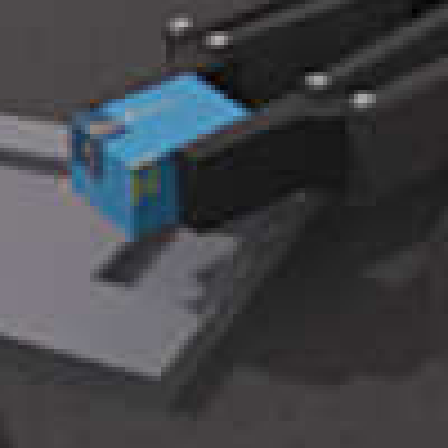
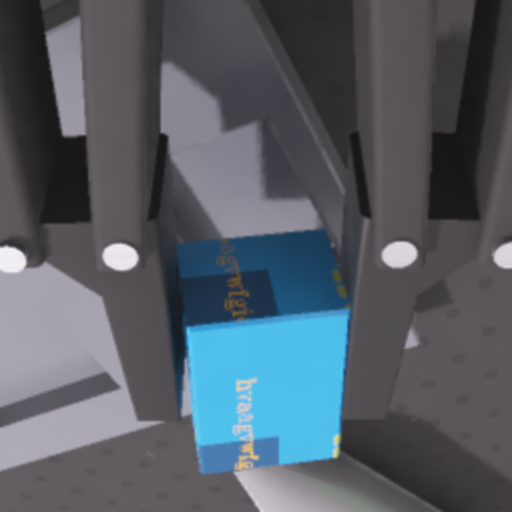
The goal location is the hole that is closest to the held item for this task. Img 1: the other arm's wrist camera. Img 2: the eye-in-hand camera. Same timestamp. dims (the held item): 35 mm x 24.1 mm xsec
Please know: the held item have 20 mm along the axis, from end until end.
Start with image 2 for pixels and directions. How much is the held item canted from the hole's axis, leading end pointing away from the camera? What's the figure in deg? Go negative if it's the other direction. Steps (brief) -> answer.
If it were straight, the held item would be seen about 45° from end-on
It's seen about 44° from end-on
Its tail end leans 45 - 44 = 1° towards the camera, so its leading end points away from the camera
=> +1

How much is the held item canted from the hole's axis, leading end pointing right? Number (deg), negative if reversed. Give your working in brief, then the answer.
Leading end at [252, 313]
20 mm back along its center line: [270, 400]
If it were straight, that would be at [251, 403]
The difference has a component of 18.8 px right
At about 6.36 px/mm, that's 18.8 / 6.36 = 3.0 mm
Its tail end leans asin(3.0 / 20) = 9° that way, so its leading end points left
=> -9

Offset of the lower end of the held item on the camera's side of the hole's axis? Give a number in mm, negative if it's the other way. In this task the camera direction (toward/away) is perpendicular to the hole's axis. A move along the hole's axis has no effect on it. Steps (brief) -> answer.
Image 2: leading end at [252, 313], hole at [243, 222]
Image 1: leading end at [160, 188], hole at [177, 247]
Let g be the gap along the axis, d the offset away from image 2's camera, and s the offset to the right in image 2
s ≈ 1.7 mm
In image 2 it looks 15.5 mm out along the axis: 0.64 g + 0.77 d - 0.01 s = 15.5
In image 1 it looks 14.3 mm out along the axis: 0.84 g - 0.3 d - 0.45 s = 14.3
Solving: g = 19.4 mm, d = 4.0 mm
=> -4.0

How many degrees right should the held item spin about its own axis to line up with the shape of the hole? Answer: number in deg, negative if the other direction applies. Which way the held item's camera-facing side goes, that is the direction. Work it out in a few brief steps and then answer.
Across its leading end, its midline runs from [185, 320] to [317, 305]
Matched to the hole, that would run from [193, 339] to [312, 286]
So it's rolled about 25° right
=> -25

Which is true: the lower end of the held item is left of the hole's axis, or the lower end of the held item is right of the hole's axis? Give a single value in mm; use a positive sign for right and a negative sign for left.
+1.7

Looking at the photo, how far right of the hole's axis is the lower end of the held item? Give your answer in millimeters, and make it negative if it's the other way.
+1.7

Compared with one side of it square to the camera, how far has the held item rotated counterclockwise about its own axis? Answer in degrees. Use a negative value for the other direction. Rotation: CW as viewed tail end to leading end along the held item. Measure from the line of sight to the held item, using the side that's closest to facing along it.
-8
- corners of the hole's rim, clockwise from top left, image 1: [165, 203], [254, 219], [189, 298], [95, 276]
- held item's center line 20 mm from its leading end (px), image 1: [162, 117]
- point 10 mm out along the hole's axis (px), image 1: [173, 213]
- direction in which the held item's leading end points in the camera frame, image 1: [0.01, 0.84, 0.55]
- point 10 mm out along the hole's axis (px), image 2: [242, 259]
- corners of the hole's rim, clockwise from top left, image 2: [133, 175], [264, 123], [344, 267], [225, 307]
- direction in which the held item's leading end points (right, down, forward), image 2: [-0.16, -0.72, 0.68]
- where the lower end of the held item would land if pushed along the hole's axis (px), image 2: [252, 239]
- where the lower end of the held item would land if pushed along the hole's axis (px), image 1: [168, 256]
